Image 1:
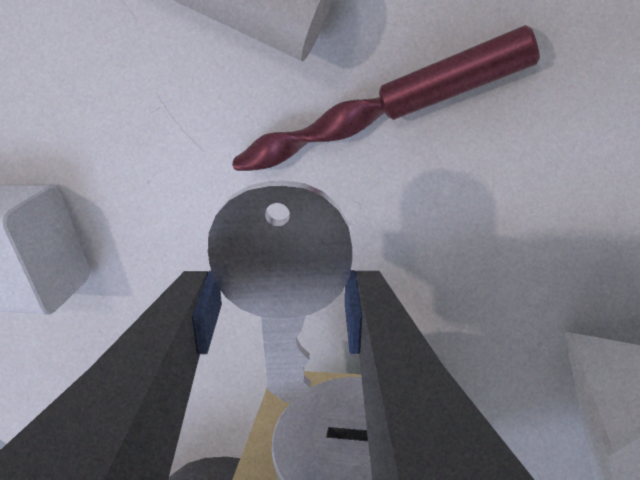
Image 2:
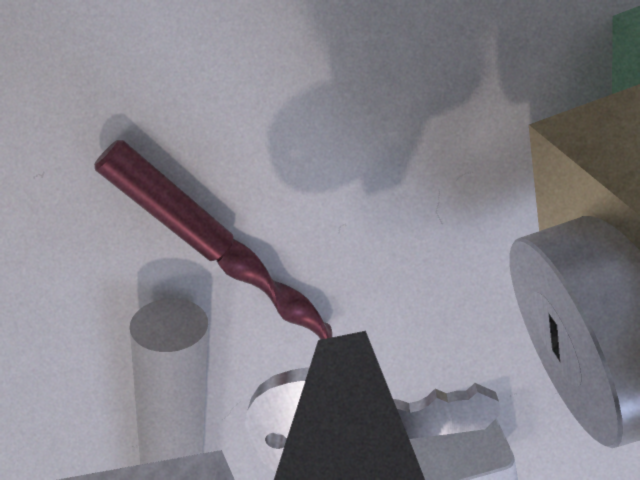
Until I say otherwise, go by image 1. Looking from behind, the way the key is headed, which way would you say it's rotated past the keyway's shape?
Counterclockwise.

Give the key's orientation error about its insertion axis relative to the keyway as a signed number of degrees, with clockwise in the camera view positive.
-12.1°

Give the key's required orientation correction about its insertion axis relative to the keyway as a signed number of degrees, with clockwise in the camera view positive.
12.1°

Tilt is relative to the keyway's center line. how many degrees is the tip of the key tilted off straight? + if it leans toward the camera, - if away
+7.3°

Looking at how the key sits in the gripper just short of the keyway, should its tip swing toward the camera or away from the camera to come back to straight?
Its tip should swing 7.3° away from the camera.

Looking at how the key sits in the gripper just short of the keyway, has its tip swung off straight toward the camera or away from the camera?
Its tip has swung 7.3° toward the camera.

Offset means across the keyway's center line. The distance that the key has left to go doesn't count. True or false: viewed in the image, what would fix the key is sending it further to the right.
True

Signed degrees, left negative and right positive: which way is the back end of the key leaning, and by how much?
+5.1°

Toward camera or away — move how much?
2.3 mm toward the camera.
